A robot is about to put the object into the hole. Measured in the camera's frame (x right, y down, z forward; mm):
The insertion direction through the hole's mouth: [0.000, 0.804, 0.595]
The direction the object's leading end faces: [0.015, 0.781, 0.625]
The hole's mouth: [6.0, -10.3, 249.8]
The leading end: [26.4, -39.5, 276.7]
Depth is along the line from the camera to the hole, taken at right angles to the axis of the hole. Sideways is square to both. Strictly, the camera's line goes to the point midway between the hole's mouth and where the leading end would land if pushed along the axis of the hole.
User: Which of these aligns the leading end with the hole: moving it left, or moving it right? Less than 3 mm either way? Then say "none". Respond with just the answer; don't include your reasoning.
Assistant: left
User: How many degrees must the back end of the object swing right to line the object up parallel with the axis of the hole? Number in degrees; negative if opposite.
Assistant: 1
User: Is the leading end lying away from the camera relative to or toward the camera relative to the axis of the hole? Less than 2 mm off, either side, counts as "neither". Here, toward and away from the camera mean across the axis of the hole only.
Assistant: away
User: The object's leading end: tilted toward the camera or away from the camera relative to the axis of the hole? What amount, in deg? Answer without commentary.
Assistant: away, 2°
